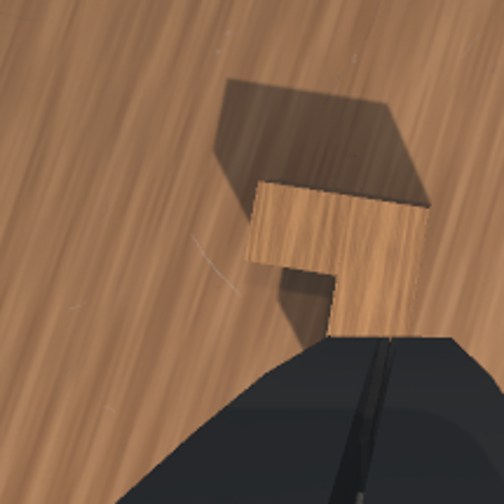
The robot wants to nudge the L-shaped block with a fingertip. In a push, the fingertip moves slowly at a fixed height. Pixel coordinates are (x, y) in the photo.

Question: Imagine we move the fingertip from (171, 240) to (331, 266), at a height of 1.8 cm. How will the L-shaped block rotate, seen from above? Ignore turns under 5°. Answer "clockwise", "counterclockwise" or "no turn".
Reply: clockwise
